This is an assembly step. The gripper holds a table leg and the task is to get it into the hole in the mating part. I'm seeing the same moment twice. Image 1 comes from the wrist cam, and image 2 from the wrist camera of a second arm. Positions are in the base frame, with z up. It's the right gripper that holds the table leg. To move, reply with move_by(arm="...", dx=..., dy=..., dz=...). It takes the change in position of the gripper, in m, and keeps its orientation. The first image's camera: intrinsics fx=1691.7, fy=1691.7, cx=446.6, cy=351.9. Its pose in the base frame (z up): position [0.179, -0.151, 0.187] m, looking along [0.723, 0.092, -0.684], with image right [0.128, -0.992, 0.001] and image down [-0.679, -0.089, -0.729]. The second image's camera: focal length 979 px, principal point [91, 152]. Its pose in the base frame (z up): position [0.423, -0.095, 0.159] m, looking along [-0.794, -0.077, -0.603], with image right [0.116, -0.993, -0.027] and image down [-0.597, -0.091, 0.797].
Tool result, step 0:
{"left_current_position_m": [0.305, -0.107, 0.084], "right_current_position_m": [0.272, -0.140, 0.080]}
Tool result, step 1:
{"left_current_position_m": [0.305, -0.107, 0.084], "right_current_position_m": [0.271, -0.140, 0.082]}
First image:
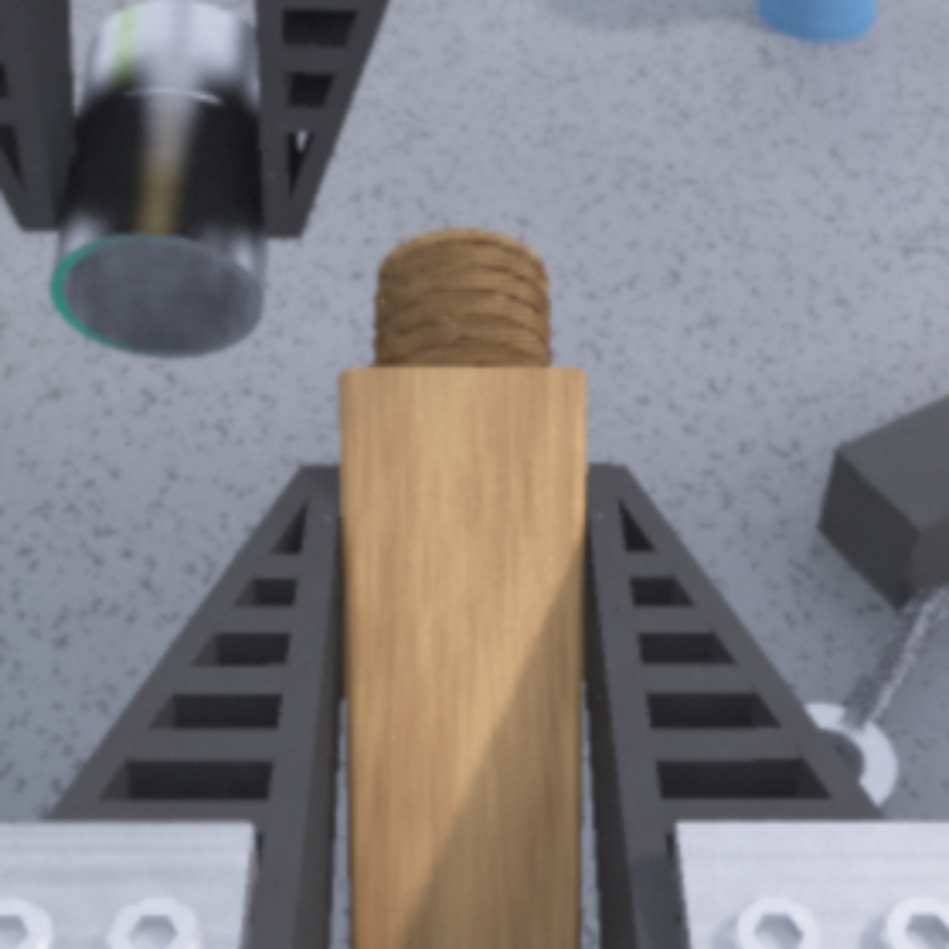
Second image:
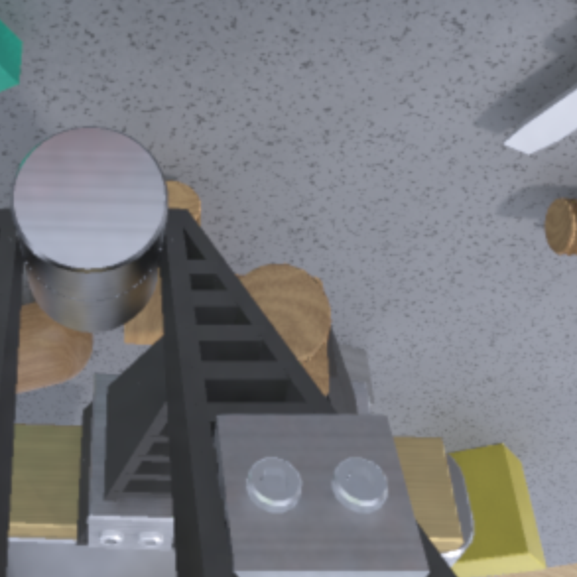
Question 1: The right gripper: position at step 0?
[0.272, -0.140, 0.080]
